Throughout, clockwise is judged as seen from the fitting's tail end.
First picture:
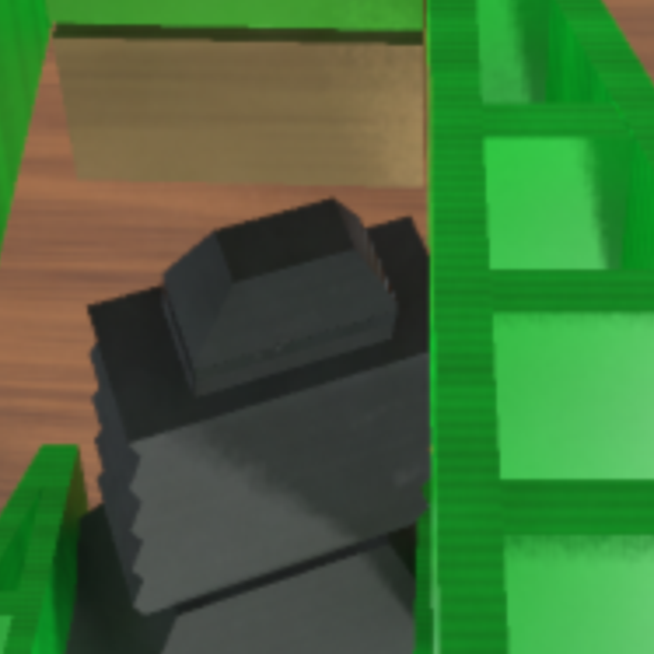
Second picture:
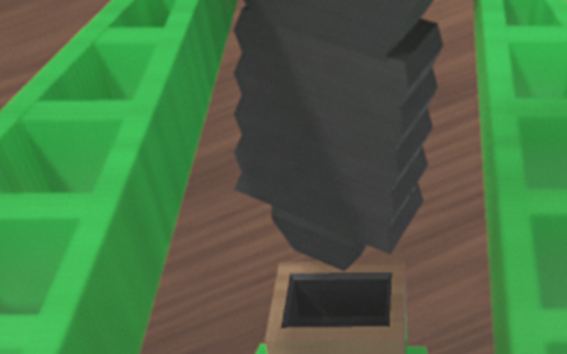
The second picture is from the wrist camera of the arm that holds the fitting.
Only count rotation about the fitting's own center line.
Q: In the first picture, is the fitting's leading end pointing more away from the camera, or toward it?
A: Toward
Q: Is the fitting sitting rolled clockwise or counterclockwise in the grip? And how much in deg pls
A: Clockwise, 23 degrees
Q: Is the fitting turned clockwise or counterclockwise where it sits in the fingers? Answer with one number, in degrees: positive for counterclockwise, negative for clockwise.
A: -23
